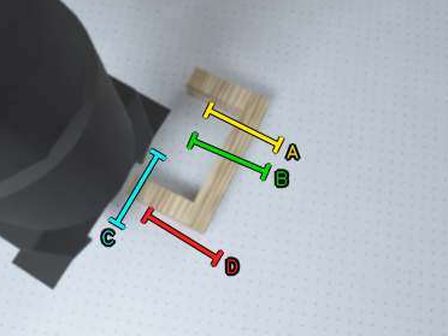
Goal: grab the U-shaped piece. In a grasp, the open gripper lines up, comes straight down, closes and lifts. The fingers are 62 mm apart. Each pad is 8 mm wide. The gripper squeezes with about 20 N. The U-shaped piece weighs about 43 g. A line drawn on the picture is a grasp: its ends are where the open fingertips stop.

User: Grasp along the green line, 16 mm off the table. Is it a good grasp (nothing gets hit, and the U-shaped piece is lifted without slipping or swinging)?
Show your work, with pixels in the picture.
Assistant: Open fingertips: (192, 140) and (265, 171)
Way in: clear.
The fingers overlap it by 4 mm from their tips.
Width at the pads: 16 mm
Once gripped, the pads press on it head-on.
Weight: about 43 g
Center of mass: (210, 154), 15 mm horizontally from the middle of where it's gripped
The pads can hold that.
Answer: Yes
